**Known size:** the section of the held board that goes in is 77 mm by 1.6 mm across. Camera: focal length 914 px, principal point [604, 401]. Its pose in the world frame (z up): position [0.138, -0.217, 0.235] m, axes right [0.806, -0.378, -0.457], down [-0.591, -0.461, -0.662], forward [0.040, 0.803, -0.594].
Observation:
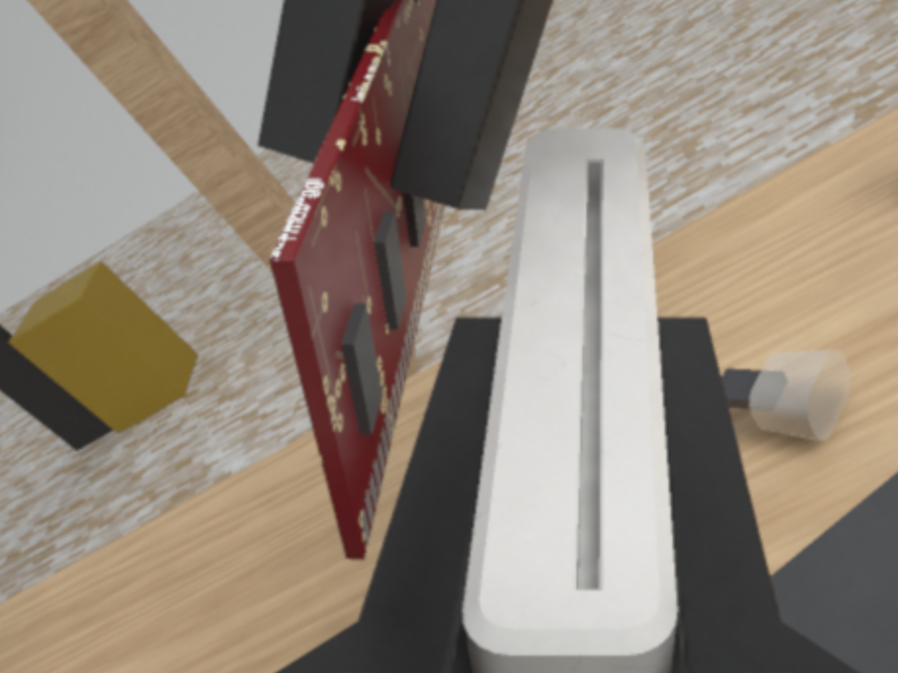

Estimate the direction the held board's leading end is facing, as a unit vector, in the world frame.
[-0.43, 0.22, -0.87]
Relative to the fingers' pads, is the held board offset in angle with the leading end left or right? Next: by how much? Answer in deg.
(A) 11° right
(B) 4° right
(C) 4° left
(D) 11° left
A
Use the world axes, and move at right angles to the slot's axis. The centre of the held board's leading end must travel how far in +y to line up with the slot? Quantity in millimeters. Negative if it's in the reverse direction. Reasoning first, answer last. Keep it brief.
Move right ≈ 20.0 mm, along [0.86, -0.25, -0.45]
Move away from the camera ≈ -3.1 mm, along [0.32, 0.94, 0.07]
y: 20.0 × -0.25 + -3.1 × 0.94 = -7.9 mm
Answer: -7.9
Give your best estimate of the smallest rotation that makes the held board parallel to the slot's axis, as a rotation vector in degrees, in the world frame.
[-1, -2, 0]
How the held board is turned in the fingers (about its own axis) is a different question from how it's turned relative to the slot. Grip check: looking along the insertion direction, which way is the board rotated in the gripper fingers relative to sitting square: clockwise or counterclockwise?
Counterclockwise
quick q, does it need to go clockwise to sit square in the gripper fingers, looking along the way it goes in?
yes
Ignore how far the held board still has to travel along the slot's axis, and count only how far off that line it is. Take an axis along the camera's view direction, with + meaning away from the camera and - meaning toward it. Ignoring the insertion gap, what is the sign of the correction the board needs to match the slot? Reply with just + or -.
-
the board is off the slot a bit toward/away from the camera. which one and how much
away, 3.1 mm
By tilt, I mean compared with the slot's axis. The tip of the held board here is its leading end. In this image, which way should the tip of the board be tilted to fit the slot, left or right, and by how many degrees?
Right, 2 degrees
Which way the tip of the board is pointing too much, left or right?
It points too much to the left.
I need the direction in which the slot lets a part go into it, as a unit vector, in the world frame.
[-0.41, 0.21, -0.89]
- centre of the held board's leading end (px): [418, 295]
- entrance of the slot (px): [592, 317]
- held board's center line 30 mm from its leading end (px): [385, 37]
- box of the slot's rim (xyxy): [576, 163, 601, 575]
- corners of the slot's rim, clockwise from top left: [587, 163], [601, 163], [599, 575], [576, 575]
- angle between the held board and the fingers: 34°
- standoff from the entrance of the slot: 3.0 mm
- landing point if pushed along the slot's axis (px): [422, 315]
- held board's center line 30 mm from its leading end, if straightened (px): [375, 37]
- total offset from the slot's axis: 20.3 mm
